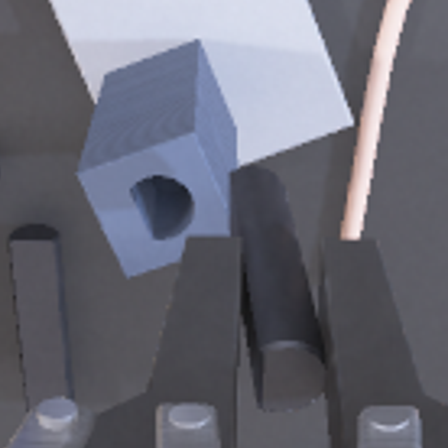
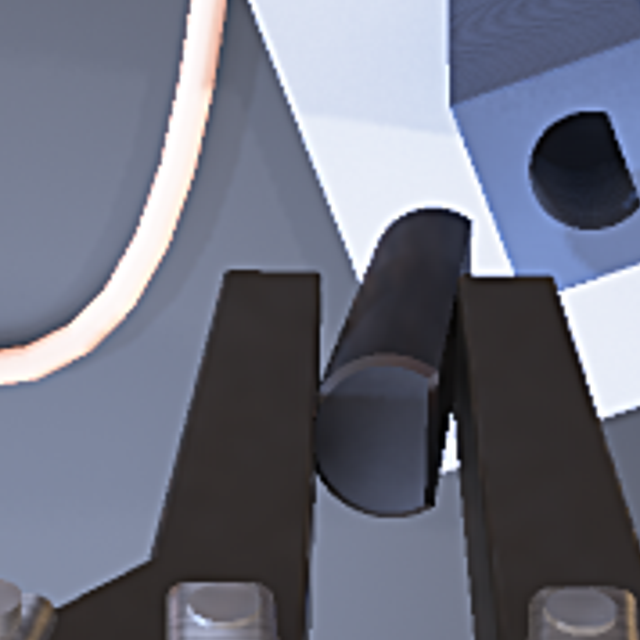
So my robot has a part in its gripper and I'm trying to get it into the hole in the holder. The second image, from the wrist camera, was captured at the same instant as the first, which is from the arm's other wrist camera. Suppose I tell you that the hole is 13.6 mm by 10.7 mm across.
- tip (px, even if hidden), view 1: x=249, y=196
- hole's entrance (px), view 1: x=159, y=208
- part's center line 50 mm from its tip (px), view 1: x=282, y=366
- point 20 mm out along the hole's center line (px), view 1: x=154, y=255
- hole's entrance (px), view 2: x=590, y=170
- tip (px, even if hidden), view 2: x=435, y=268
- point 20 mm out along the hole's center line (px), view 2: x=605, y=232
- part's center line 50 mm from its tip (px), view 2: x=391, y=425
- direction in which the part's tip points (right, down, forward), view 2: [0.10, -0.05, 0.99]
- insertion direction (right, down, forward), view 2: [0.03, -0.15, 0.99]
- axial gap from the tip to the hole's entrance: 11 mm
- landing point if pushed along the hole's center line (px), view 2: x=435, y=232
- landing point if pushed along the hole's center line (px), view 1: x=248, y=172
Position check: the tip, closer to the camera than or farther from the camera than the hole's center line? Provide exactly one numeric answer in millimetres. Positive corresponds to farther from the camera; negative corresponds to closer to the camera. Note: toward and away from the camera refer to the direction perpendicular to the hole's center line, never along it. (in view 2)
5
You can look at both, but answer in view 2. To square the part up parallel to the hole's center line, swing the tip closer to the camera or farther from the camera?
closer
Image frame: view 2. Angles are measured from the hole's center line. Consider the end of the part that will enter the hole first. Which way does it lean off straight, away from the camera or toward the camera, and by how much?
Away from the camera, 6°
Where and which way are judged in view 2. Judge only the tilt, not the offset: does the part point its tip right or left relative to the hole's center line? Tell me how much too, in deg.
right, 3 deg
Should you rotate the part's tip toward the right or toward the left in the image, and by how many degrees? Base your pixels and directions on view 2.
Toward the left, 3°
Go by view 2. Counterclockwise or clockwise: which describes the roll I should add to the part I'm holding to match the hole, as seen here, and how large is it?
Counterclockwise, 22°.
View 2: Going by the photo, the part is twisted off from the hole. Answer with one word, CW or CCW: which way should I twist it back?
CCW
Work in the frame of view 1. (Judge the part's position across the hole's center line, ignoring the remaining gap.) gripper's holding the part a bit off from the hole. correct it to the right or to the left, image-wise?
to the left
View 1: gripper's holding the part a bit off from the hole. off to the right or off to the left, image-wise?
to the right
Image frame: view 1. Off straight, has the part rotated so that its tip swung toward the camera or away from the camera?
Toward the camera
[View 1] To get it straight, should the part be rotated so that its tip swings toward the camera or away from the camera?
Away from the camera
